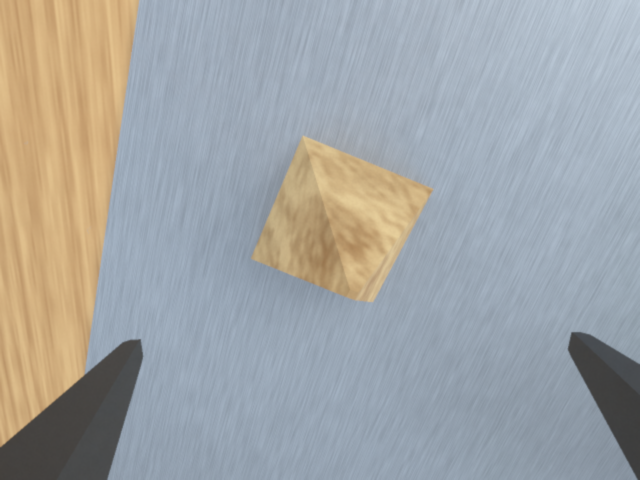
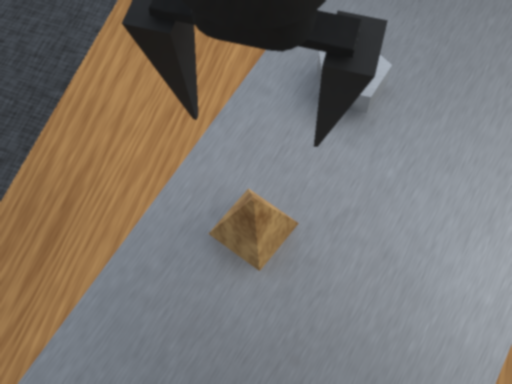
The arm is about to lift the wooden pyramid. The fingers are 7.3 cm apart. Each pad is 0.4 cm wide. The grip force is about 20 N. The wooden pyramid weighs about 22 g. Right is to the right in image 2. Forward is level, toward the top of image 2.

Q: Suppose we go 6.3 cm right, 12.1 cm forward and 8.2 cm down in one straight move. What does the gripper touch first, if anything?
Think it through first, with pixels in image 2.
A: Path of the gripper's tip: [255, 130] to [334, 58]
Height above the table: 9.8 cm to 1.6 cm
After 14.9 cm, a finger hits the pentagonal solid steel block at [375, 73].
Answer: The pentagonal solid steel block
